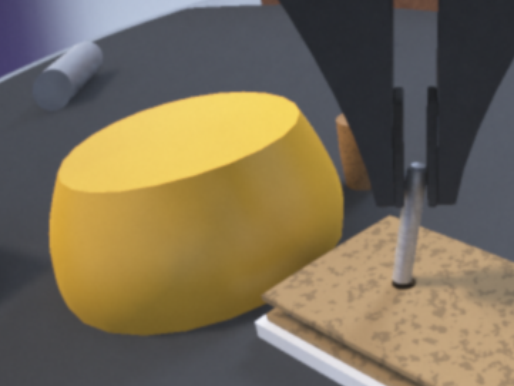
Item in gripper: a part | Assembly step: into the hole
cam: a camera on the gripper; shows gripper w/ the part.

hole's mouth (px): (404, 282)
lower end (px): (401, 281)
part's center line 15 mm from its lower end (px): (409, 224)
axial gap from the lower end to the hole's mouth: 0.4 mm
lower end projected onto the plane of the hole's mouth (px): (401, 282)

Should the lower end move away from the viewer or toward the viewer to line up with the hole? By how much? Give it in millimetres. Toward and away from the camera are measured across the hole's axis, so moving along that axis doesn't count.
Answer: 0.2 mm toward

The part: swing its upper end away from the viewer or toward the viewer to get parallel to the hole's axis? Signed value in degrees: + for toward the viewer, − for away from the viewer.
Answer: 2.2
